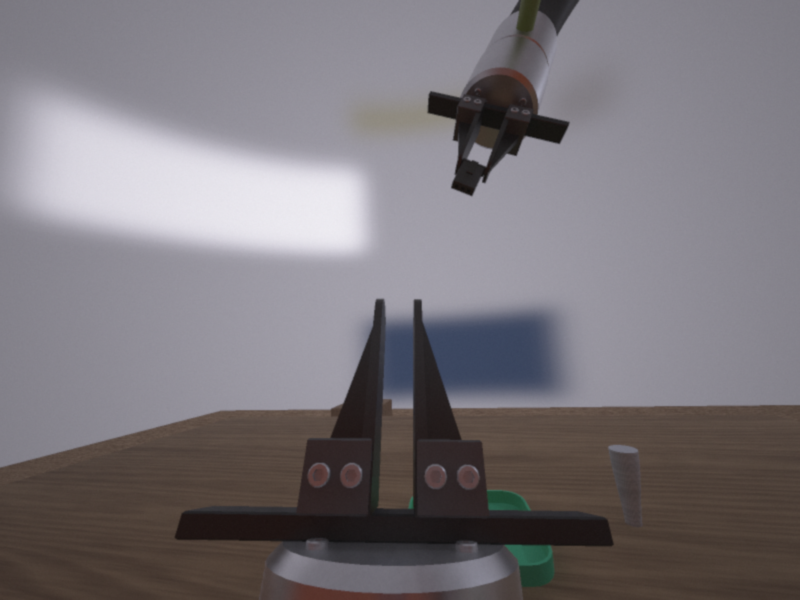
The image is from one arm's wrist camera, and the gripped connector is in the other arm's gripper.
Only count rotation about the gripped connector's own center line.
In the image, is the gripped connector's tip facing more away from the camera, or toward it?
Toward
